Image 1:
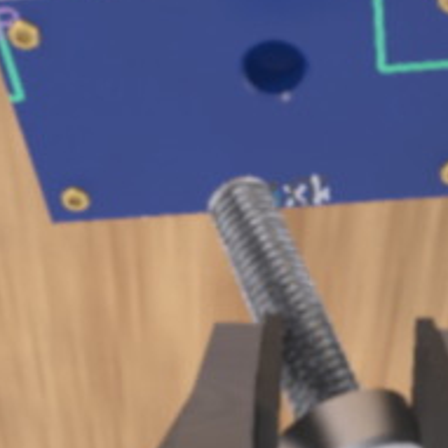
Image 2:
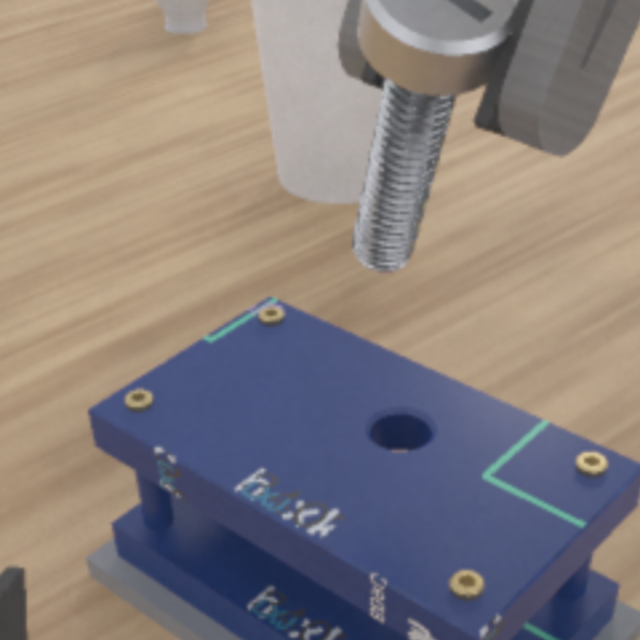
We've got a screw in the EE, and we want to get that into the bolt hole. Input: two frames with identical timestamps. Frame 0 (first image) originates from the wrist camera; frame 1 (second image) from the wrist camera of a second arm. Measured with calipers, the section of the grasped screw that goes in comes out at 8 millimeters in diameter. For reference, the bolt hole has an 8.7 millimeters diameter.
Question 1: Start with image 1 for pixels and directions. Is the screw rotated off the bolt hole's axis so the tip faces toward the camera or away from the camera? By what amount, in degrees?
toward, 9°
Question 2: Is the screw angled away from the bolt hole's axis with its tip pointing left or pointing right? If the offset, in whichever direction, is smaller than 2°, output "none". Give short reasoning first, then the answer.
Tip at (238, 198)
30 mm back along its center line: (328, 404)
If it were straight, that would be at (219, 388)
The difference has a component of 112.0 px right
At about 9.8 px/mm, that's 112.0 / 9.8 = 11.4 mm
Its tail end leans asin(11.4 / 30) = 22° that way, so its tip points left
Answer: left
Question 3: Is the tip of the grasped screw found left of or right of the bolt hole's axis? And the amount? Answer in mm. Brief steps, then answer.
Tip at (238, 198), bolt hole at (274, 71)
Gap along the axis ≈ 27.6 mm
Pushed straight in, it lands at (250, 76)
Its miss has a component of 23.3 px left
Scale that way ≈ 7.08 px/mm
Offset = 23.3 / 7.08 = 3.3 mm
Answer: left, 3.3 mm
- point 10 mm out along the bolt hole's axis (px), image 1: (271, 111)
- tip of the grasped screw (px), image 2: (382, 248)
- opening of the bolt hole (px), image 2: (400, 428)
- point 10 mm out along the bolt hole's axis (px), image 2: (402, 370)
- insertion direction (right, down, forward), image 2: [0.04, 0.74, 0.67]
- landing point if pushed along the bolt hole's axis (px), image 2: (379, 420)
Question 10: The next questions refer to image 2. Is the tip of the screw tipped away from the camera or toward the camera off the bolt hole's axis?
away
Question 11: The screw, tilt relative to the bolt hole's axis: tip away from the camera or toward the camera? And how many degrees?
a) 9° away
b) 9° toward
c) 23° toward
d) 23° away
d
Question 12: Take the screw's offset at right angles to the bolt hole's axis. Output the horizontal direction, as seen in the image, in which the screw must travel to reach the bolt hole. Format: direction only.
right
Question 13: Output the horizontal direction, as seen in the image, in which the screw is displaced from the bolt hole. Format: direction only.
left
